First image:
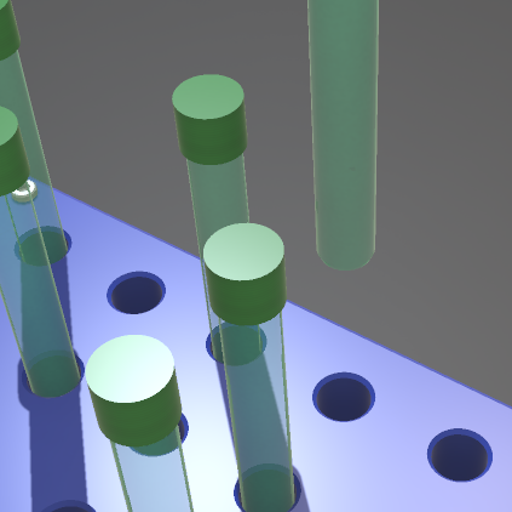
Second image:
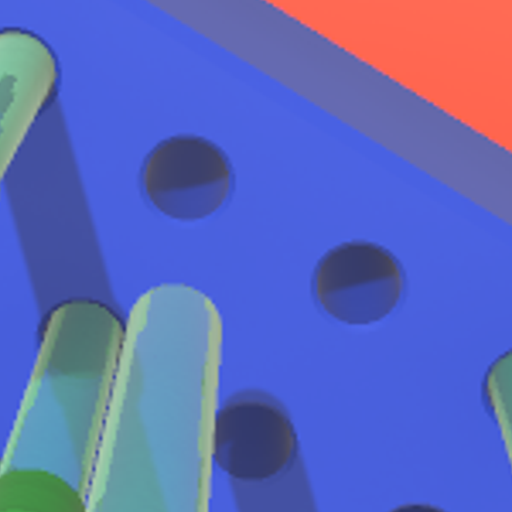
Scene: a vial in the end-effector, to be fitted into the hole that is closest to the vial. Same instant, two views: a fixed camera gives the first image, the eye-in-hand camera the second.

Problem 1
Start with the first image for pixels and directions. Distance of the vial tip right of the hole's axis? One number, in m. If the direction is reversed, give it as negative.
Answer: 0.001
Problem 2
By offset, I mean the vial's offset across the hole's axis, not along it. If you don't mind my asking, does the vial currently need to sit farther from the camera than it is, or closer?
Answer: farther
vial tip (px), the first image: [345, 251]
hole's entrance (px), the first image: [343, 396]
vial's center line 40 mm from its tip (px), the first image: [343, 12]
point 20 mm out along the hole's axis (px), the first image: [342, 316]
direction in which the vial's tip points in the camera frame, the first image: [0.00, 0.66, 0.75]
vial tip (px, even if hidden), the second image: [175, 325]
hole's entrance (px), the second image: [186, 181]
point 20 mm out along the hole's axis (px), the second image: [177, 235]
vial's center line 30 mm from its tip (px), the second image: [154, 464]
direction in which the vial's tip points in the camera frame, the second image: [0.09, -0.22, 0.97]
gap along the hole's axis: 0.037 m
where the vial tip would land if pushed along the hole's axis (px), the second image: [192, 208]
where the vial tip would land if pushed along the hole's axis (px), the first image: [347, 411]
